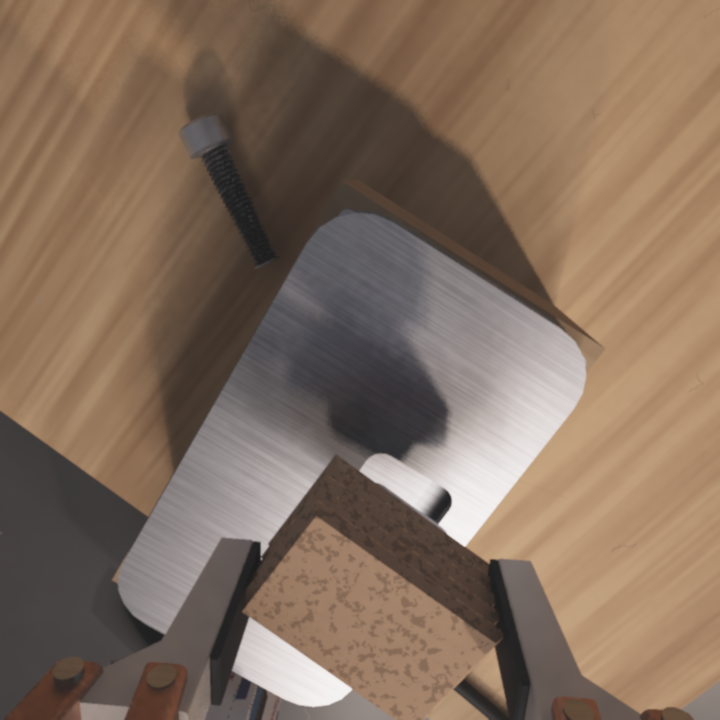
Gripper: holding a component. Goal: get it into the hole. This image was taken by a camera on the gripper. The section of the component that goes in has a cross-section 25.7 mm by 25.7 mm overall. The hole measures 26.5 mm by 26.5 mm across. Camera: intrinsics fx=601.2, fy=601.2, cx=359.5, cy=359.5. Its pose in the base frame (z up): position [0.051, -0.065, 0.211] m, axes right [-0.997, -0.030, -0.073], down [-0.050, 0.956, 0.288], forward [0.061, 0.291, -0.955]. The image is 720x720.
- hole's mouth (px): [391, 508]
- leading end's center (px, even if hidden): [382, 541]
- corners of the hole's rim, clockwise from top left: [375, 447], [459, 497], [406, 567], [325, 520]
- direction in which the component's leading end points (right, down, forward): [0.14, -0.24, 0.96]
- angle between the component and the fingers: 6°
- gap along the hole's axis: 17 mm
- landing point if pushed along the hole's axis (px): [384, 504]
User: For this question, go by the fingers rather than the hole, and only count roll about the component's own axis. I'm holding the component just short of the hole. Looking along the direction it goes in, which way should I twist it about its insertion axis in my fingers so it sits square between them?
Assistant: Counterclockwise
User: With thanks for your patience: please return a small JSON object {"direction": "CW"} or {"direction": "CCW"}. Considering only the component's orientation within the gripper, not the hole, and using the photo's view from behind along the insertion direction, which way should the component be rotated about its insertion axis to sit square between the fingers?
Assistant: {"direction": "CCW"}
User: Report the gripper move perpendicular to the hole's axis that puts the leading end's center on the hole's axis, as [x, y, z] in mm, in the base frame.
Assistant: [-1.9, 1.1, 0.0]
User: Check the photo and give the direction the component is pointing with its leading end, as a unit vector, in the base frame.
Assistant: [-0.07, 0.05, -1.00]
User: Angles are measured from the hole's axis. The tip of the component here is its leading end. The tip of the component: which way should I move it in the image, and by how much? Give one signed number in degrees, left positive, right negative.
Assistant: 4°
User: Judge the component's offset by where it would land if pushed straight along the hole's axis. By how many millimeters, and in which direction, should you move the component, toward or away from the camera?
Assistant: 1 mm away from the camera
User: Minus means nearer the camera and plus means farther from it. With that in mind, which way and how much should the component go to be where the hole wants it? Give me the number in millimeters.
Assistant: +1 mm
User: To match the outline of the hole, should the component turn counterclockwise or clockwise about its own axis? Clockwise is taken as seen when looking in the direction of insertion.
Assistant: counterclockwise
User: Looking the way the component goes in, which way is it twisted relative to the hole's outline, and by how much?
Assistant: Clockwise, 3°
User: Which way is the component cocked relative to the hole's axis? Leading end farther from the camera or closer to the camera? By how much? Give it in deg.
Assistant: 3° farther
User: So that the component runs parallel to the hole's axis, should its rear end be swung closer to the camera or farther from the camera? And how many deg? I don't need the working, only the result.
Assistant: 3° farther
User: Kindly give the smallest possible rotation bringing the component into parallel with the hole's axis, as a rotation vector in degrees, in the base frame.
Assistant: [-3, -4, 0]
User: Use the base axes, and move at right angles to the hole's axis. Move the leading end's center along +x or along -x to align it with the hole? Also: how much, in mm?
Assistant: 2 mm -x
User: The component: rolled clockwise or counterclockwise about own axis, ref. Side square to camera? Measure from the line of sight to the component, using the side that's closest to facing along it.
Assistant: clockwise
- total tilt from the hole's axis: 5°
